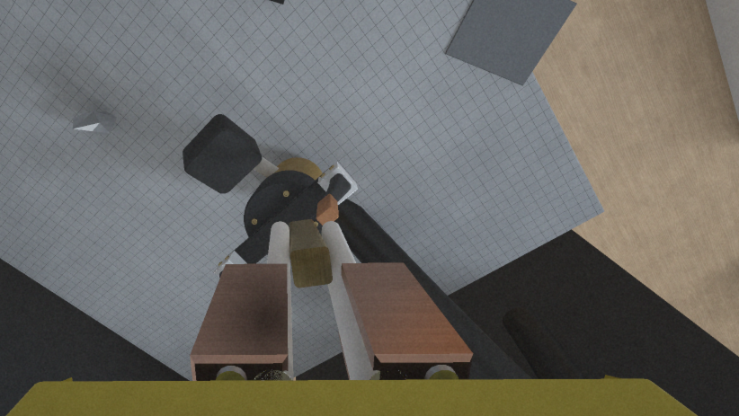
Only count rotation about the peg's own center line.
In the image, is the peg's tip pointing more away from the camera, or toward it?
Away
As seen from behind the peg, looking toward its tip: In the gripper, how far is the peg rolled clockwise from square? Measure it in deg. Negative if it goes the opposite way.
-8
